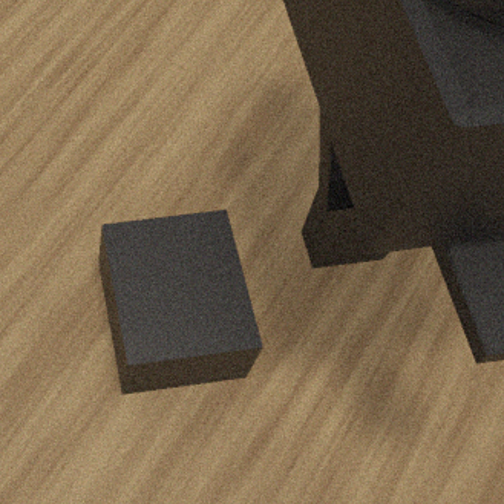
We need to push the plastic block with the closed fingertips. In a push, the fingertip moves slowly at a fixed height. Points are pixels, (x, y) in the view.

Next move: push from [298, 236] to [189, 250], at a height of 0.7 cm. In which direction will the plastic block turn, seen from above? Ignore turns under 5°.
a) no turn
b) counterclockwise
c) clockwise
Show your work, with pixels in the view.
In the view, it goes mostly left.
The center of mass is at [174, 301]. Projected to the push's height, it's at [172, 309].
The push's line passes above the center of mass.
Pushing left, above the center of mass, turns it counterclockwise.
Answer: b
